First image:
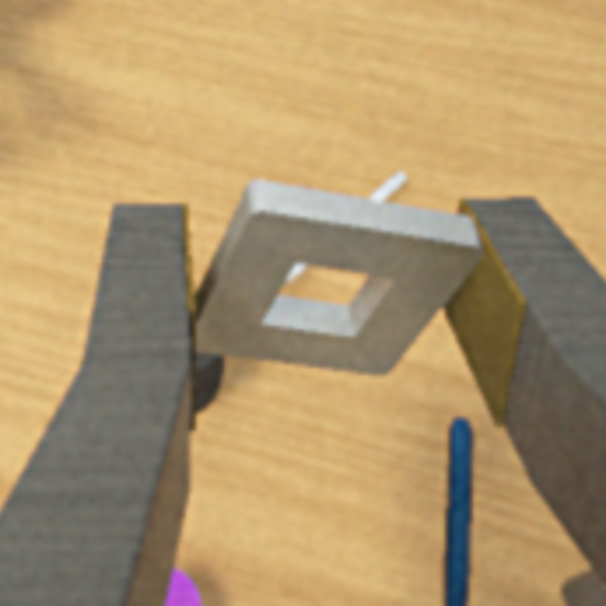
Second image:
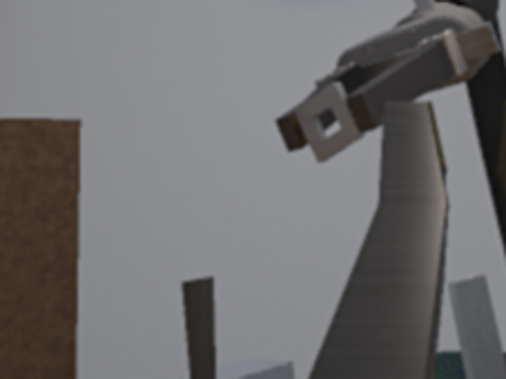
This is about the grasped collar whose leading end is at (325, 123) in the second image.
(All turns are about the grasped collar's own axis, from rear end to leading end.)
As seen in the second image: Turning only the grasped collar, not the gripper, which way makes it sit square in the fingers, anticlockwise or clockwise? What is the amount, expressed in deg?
15.3° clockwise
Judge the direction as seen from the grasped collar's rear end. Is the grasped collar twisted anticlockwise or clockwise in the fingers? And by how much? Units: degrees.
15.3° clockwise
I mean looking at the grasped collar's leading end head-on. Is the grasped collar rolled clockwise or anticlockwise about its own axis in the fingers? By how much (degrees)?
15.3° anticlockwise
